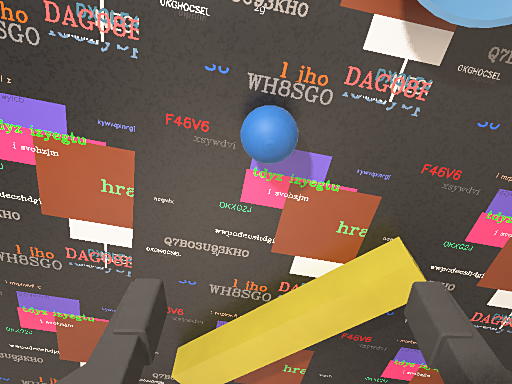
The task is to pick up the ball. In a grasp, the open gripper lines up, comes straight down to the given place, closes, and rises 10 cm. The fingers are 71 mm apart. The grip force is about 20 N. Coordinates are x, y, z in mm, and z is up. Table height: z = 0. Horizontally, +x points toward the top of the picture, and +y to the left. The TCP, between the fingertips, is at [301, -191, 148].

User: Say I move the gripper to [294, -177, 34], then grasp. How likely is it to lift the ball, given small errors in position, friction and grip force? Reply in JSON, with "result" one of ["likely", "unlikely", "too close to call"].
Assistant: {"result": "unlikely"}

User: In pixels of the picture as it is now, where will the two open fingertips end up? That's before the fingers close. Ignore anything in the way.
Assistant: [189, 157] and [310, 158]

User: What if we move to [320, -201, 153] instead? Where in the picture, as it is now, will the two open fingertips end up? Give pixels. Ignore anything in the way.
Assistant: [193, 253] and [470, 255]

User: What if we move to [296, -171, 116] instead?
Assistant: [135, 241] and [320, 243]
